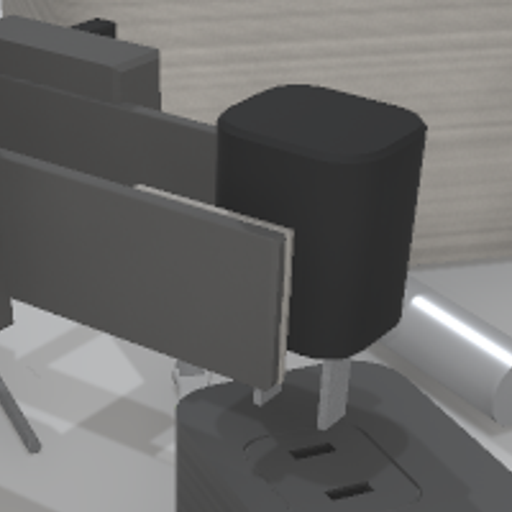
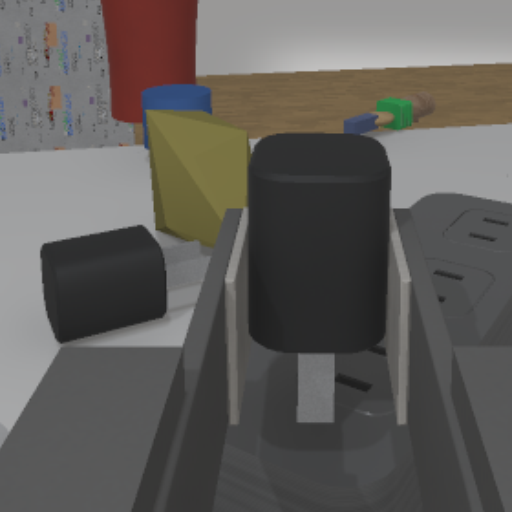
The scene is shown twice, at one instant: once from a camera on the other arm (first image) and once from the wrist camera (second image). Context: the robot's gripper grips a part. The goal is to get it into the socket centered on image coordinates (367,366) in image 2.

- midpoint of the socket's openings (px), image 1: (330, 470)
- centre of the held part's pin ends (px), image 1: (298, 410)
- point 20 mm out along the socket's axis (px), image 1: (341, 354)
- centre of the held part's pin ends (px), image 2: (315, 399)
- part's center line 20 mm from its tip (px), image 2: (317, 298)
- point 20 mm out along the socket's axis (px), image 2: (368, 273)
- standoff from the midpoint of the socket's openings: 1.6 mm
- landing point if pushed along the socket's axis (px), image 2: (315, 407)
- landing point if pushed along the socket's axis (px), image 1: (298, 419)
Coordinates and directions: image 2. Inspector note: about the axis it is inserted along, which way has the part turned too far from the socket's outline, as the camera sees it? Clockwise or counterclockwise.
counterclockwise
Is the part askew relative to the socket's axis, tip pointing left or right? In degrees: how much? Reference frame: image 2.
1° left
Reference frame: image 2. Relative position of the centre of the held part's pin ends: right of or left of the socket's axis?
left
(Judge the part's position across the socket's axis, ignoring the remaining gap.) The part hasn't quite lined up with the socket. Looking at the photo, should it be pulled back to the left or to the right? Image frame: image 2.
It should be pulled back to the right.
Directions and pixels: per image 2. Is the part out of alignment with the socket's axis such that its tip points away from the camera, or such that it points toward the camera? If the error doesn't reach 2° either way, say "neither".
neither
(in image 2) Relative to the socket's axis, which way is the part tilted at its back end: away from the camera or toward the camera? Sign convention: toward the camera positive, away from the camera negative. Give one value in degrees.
-1
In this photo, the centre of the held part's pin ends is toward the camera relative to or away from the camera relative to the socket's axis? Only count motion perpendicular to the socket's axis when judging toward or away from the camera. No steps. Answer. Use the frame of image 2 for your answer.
toward
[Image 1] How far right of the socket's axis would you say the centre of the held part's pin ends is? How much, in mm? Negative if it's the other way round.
-6.0
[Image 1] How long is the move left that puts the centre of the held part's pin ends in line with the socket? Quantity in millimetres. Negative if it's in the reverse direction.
-6.0
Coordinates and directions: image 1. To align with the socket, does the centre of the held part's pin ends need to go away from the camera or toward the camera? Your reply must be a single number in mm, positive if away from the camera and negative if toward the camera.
-15.5
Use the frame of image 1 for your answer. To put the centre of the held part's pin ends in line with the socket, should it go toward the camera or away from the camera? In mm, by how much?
15.5 mm toward
